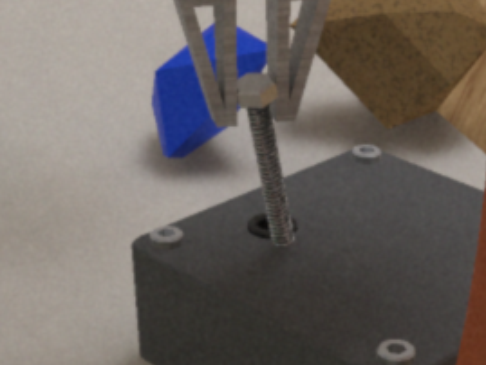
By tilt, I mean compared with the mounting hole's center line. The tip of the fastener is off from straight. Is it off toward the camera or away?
away

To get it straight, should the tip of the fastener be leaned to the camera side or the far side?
Lean it 9° to the camera side.

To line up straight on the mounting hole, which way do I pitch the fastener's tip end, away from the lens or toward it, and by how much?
Toward the lens, 9°

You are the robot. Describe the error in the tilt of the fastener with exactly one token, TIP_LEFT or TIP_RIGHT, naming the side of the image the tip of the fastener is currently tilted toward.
TIP_RIGHT

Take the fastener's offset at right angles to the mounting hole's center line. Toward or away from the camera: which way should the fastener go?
Away from the camera

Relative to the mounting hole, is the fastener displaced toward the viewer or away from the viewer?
Toward the viewer

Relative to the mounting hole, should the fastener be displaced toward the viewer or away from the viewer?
Away from the viewer

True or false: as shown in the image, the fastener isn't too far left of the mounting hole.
True
